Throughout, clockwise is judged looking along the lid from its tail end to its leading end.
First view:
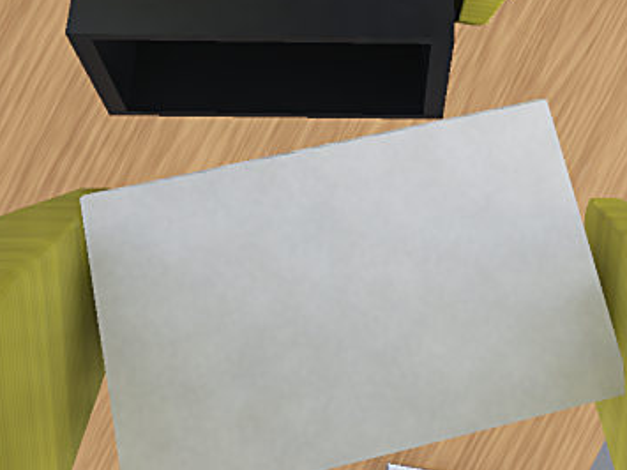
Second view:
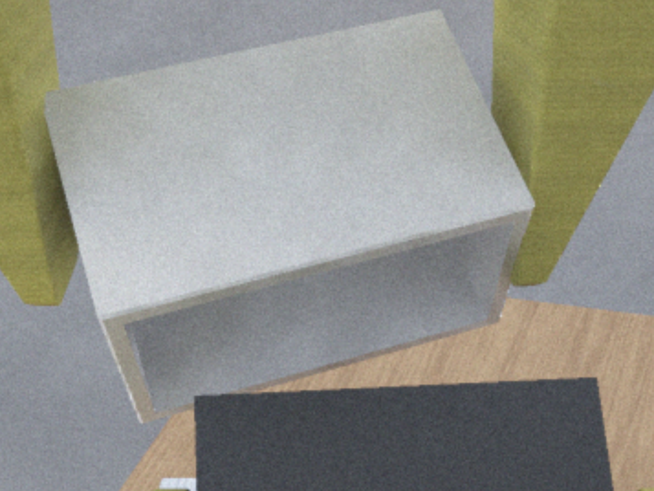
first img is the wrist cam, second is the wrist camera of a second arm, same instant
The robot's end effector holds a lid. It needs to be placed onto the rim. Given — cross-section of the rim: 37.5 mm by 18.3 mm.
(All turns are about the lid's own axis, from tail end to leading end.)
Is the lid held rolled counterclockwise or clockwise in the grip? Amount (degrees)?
Clockwise, 1 degree
